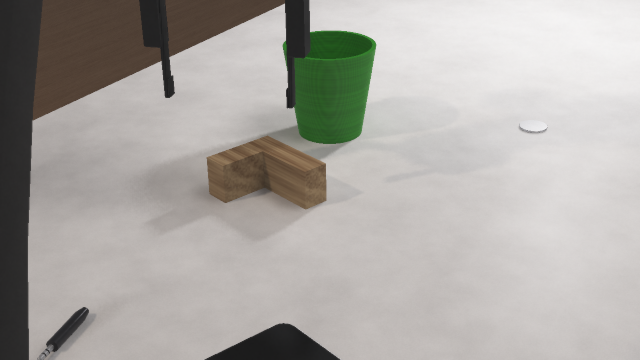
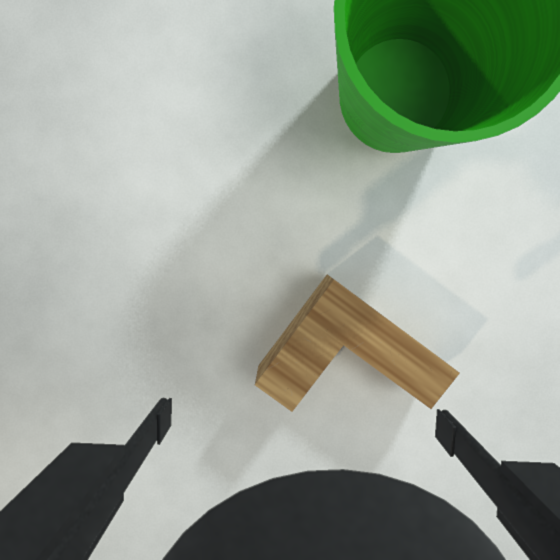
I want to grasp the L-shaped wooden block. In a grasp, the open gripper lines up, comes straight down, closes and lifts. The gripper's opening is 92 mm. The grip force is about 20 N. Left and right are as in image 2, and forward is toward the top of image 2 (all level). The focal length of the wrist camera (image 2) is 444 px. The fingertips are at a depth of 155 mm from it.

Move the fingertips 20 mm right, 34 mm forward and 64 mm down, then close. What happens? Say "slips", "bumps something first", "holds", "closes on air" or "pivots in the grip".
slips

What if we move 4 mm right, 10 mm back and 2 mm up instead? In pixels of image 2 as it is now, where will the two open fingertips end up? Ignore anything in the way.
[183, 442] and [448, 453]
